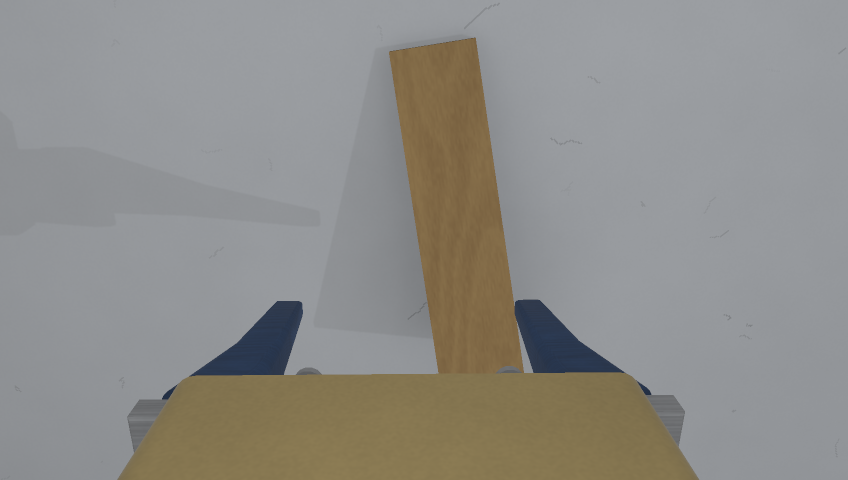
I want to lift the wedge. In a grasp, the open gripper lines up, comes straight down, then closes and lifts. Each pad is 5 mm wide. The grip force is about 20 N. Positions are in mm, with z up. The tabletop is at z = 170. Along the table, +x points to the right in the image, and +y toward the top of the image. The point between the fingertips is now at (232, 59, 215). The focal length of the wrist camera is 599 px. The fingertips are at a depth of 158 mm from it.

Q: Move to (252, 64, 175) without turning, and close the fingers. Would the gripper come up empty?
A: No

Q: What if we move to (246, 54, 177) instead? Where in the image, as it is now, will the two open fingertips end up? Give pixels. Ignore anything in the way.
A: (365, 267) and (536, 266)

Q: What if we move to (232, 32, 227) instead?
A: (301, 422) and (517, 420)

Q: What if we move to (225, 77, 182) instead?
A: (293, 204) and (476, 204)

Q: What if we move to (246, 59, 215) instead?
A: (354, 307) and (565, 306)
